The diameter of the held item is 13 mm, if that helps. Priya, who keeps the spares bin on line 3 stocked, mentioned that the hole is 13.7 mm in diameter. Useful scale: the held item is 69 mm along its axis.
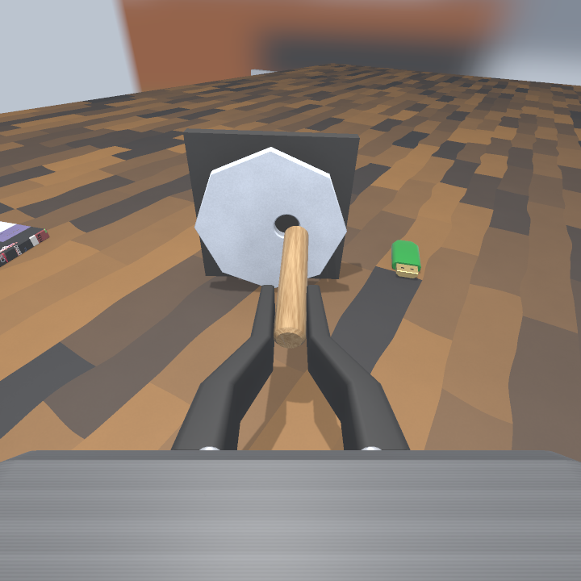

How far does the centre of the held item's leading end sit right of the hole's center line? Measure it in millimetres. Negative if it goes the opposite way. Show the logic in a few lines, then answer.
Tip at (296, 234), hole at (286, 226)
Gap along the axis ≈ 7.1 mm
Pushed straight in, it lands at (296, 228)
Its miss has a component of 9.5 px right
Scale that way ≈ 1.83 px/mm
Offset = 9.5 / 1.83 = 5.2 mm
=> 5.2

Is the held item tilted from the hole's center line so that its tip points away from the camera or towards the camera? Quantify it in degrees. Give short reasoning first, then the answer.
Tip at (296, 234)
50 mm back along its center line: (291, 303)
If it were straight, that would be at (298, 294)
The difference has a component of 9.8 px away from the camera
At about 1.82 px/mm, that's 9.8 / 1.82 = 5.4 mm
Its tail end leans asin(5.4 / 50) = 6° that way, so its tip points towards the camera
=> towards, 6°

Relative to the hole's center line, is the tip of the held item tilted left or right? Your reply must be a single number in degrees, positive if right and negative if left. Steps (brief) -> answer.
Tip at (296, 234)
50 mm back along its center line: (291, 303)
If it were straight, that would be at (298, 294)
The difference has a component of 6.5 px left
At about 2.38 px/mm, that's 6.5 / 2.38 = 2.7 mm
Its tail end leans asin(2.7 / 50) = 3° that way, so its tip points right
=> 3

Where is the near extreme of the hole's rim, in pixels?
(286, 215)

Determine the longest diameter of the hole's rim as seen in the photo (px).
25 px

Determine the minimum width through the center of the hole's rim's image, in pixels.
22 px

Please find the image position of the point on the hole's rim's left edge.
(274, 226)

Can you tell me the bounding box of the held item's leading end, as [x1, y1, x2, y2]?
[287, 226, 305, 242]

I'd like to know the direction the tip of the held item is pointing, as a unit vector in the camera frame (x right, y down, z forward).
[0.05, -0.71, 0.71]

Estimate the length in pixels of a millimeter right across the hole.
1.8
